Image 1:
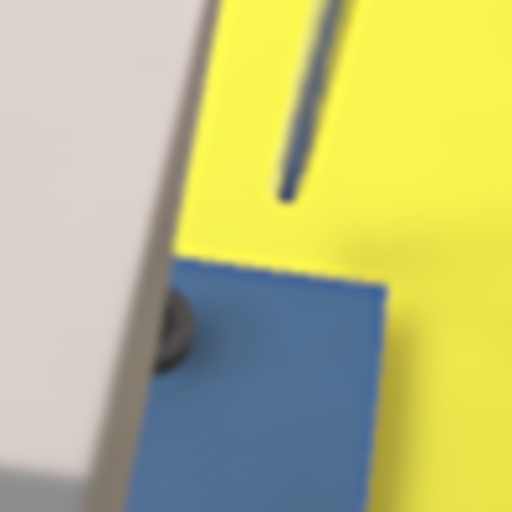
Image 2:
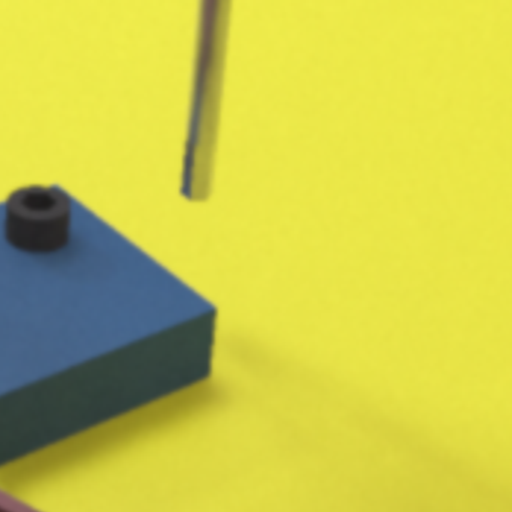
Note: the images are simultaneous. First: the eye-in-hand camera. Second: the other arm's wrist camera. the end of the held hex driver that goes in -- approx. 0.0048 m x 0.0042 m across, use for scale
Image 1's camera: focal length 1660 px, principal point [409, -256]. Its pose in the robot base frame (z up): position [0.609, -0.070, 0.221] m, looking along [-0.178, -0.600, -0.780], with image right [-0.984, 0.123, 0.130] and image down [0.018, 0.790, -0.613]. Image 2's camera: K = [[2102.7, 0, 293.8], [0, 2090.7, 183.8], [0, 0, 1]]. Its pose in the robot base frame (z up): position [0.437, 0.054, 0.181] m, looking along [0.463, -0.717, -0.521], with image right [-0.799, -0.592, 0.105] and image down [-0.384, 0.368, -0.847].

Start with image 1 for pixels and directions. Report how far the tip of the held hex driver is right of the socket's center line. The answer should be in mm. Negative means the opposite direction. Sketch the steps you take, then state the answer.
Tip at [286, 189], socket at [155, 321]
Gap along the axis ≈ 2.4 mm
Pushed straight in, it lands at [285, 196]
Its miss has a component of 115.4 px right
Scale that way ≈ 8.08 px/mm
Offset = 115.4 / 8.08 = 14.3 mm
Answer: 14.3
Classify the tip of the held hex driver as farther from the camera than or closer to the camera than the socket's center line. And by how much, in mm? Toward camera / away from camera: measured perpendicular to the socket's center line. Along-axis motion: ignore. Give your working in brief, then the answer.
Image 1: tip at [286, 189], socket at [155, 321]
Image 2: tip at [196, 195], socket at [38, 201]
Let g be the gap along the axis, d the offset away from image 1's camera, and s the offset to the right in image 1
s ≈ 14.3 mm
In image 1 it looks 15.6 mm out along the axis: 0.32 g + 0.94 d - 0.1 s = 15.6
In image 2 it looks 2.0 mm out along the axis: 0.84 g + 0.34 d - 0.41 s = 2.0
Solving: g = 2.4 mm, d = 17.3 mm
Answer: farther, 17.3 mm
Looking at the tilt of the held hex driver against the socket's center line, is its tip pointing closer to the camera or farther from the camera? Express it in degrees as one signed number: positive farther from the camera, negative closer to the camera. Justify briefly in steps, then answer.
If it were straight, the held hex driver would be seen about 23° from end-on
It's seen about 22° from end-on
Its top leans 23 - 22 = 1° closer to the camera, so its tip points farther from the camera
Answer: 1
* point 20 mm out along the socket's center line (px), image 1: [156, 260]
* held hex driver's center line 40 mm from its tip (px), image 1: [322, 48]
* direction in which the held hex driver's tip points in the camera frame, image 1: [-0.16, 0.59, 0.79]
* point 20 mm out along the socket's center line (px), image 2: [44, 80]
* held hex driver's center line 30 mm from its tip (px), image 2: [213, 14]
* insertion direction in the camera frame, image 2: [-0.10, 0.85, 0.52]
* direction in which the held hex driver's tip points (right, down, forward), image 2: [-0.11, 0.83, 0.55]
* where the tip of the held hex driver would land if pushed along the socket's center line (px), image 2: [194, 209]
